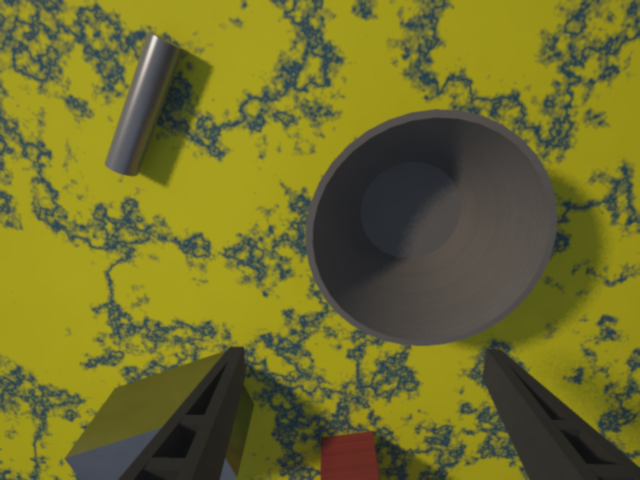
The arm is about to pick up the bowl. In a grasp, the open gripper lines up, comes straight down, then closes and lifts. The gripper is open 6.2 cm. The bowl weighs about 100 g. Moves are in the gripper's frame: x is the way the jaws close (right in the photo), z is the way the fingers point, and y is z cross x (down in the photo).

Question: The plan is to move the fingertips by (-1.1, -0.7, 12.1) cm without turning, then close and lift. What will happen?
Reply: It swings in the fingers, since they grip too far from its center of mass.

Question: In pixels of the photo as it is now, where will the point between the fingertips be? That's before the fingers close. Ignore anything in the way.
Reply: (324, 211)
